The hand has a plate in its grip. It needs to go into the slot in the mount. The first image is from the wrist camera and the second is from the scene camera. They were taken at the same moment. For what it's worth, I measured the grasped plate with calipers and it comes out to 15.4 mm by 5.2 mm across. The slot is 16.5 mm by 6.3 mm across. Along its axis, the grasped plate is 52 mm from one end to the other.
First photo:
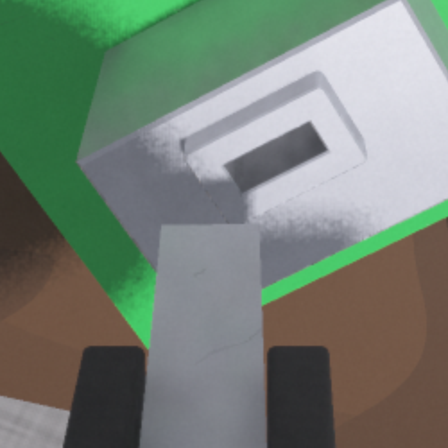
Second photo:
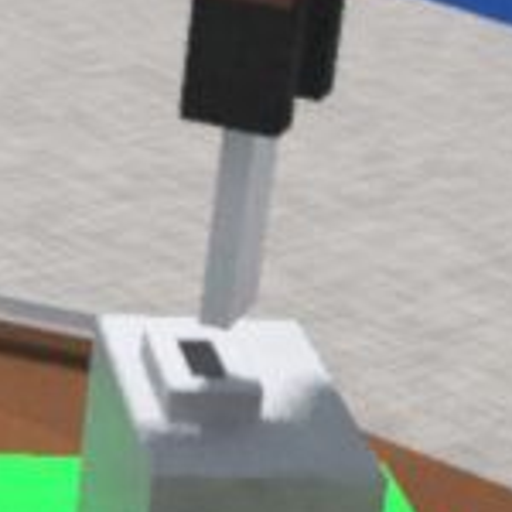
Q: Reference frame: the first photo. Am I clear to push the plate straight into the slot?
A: Not yet. Twist the plate 29.8° counterclockwise, as seen from its back end. Move the plate 10.3 mm right and 6.7 mm toward the camera. Then guide it straight in.
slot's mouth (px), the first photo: (275, 159)
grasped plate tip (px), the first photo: (210, 237)
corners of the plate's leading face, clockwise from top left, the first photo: (161, 224), (259, 223), (259, 250), (162, 252)
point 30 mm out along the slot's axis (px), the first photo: (278, 265)
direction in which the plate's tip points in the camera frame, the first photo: [-0.03, -0.36, 0.93]
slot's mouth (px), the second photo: (202, 357)
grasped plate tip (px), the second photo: (228, 313)
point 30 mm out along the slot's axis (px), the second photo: (222, 192)
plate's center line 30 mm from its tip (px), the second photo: (250, 139)
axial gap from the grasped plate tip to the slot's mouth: 13.2 mm
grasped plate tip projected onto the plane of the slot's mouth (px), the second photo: (218, 387)
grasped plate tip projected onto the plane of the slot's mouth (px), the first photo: (213, 193)
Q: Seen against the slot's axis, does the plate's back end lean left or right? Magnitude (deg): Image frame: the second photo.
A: right, 0.2°
